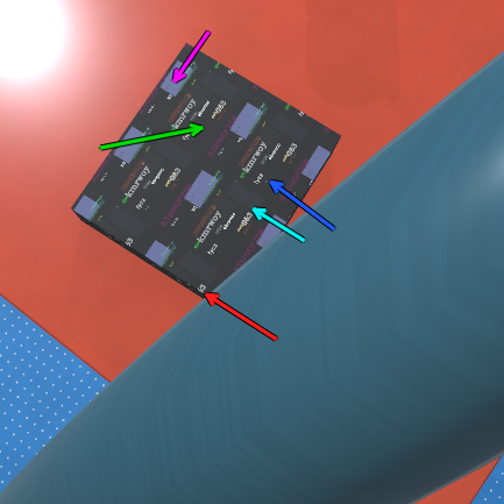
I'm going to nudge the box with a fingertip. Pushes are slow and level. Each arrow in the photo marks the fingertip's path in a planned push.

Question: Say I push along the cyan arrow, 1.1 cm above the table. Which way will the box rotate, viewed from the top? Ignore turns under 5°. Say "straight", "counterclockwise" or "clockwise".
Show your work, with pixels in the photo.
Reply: The push goes from (303, 239) to (254, 209).
In the photo, it goes mostly left.
The center of mass is at (207, 179). Projected to the push's height, it's at (208, 183).
The push's line passes through the center of mass.
Pushing left, through the center of mass, slides it with almost no turn.
Answer: straight
